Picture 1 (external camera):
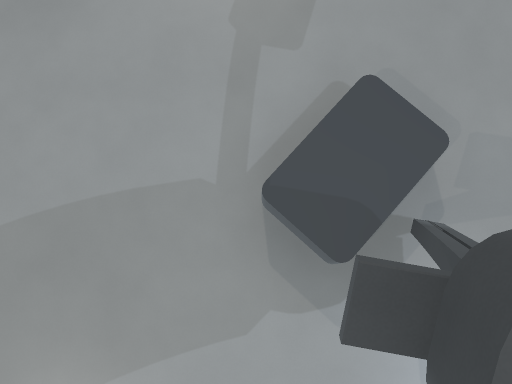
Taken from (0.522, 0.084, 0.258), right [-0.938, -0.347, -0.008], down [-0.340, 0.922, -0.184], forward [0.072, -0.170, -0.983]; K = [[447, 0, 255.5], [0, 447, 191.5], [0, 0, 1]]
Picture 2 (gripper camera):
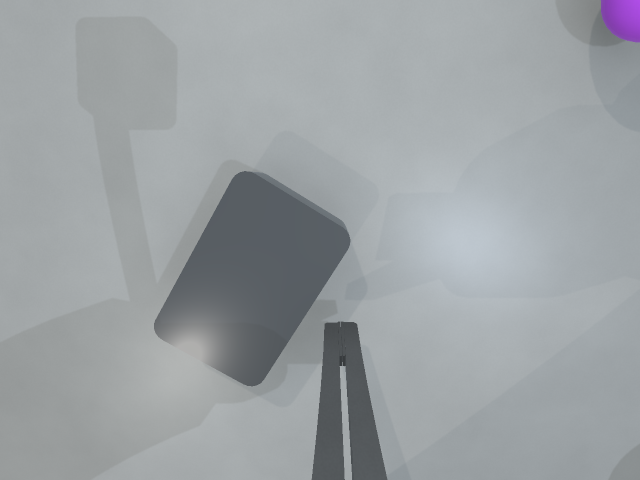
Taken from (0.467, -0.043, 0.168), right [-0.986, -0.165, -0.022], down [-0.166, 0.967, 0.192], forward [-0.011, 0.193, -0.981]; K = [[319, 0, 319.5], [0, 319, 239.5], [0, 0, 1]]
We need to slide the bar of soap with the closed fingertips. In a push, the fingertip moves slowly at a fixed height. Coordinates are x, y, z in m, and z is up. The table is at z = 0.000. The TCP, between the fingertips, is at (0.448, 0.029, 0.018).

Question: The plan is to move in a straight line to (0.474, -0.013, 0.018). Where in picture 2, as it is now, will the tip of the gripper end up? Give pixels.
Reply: (302, 238)

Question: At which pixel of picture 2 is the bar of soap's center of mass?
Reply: (255, 277)

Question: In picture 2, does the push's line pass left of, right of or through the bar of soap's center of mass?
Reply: Right of it

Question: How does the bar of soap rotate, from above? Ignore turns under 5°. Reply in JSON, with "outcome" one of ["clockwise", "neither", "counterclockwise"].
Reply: {"outcome": "counterclockwise"}

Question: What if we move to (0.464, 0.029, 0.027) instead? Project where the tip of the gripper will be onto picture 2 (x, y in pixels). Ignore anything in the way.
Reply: (307, 329)

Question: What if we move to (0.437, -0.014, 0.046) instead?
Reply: (388, 264)

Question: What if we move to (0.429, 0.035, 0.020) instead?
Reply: (375, 345)

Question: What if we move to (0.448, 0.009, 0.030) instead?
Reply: (349, 298)
